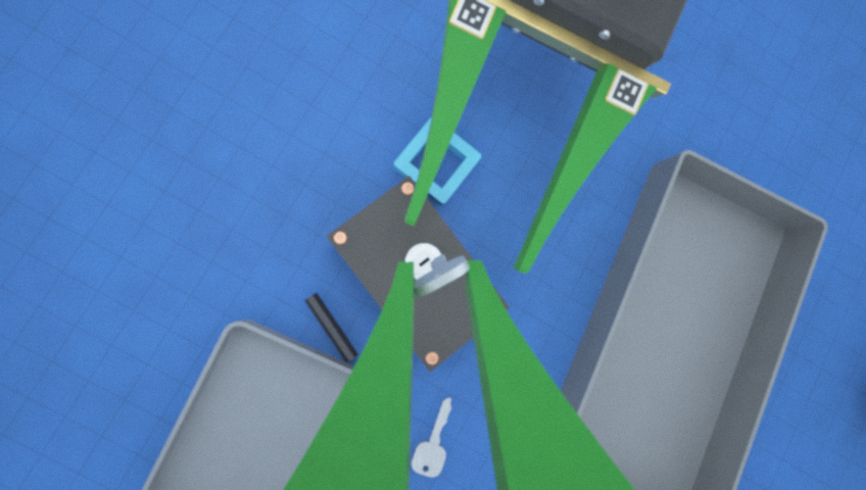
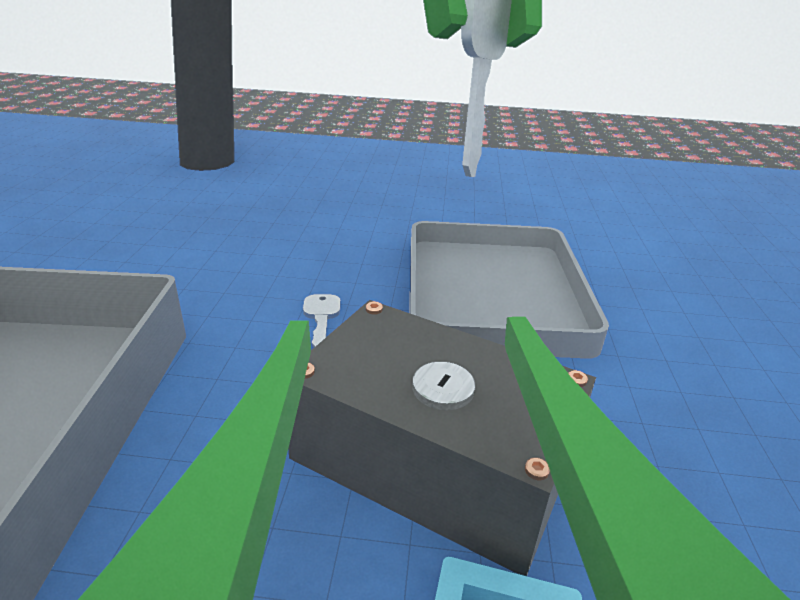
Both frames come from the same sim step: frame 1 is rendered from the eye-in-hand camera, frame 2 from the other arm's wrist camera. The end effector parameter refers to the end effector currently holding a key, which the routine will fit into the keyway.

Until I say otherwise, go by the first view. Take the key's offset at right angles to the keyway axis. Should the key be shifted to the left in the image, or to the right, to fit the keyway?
It should be shifted to the right.

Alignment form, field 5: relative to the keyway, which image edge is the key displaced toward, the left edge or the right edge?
Left edge

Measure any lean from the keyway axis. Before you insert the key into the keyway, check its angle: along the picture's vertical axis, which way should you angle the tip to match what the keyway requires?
Down

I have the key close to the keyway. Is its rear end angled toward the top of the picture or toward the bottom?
Bottom

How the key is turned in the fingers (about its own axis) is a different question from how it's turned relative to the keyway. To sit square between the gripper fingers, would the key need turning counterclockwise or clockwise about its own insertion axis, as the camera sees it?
Clockwise

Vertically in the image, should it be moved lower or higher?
Higher

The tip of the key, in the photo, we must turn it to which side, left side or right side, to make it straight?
left

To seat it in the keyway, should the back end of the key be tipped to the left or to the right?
right

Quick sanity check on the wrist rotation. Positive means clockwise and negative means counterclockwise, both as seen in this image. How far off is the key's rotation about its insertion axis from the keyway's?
8°

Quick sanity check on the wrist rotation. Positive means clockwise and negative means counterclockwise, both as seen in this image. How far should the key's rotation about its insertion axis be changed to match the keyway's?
-8°

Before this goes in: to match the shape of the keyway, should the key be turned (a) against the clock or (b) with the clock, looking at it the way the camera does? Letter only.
a
